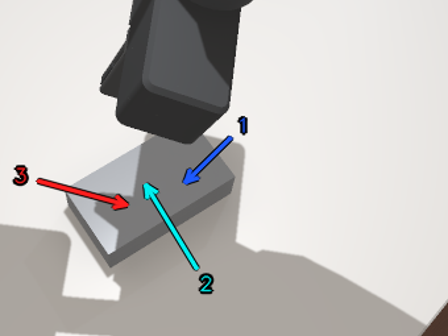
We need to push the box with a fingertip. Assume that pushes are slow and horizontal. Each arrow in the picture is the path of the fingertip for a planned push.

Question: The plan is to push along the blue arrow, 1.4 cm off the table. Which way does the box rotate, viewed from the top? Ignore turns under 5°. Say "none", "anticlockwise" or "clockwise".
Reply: clockwise
